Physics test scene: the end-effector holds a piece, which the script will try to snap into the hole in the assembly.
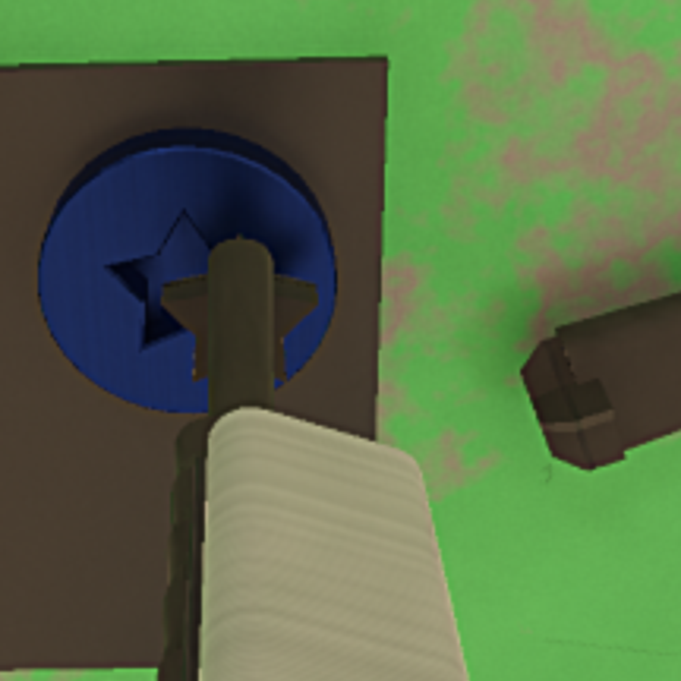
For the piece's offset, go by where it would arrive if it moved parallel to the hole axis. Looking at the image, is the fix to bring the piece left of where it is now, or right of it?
The fix is to bring it left.
